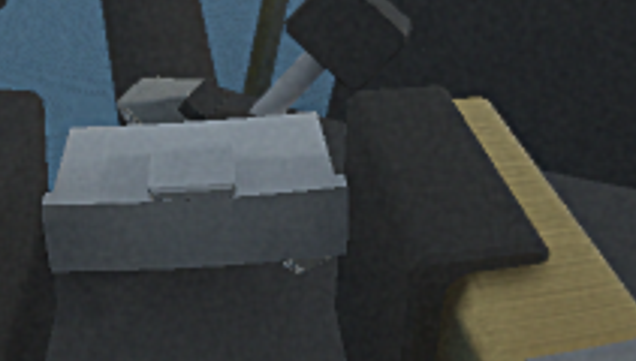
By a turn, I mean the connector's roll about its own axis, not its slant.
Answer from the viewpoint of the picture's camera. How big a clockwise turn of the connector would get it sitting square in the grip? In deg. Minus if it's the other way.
4
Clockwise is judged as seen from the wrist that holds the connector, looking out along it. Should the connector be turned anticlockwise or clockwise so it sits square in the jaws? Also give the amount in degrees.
clockwise, 4°
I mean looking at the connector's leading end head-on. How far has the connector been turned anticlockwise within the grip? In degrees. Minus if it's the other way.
-4
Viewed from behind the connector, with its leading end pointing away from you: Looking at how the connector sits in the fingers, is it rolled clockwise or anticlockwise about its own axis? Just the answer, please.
anticlockwise
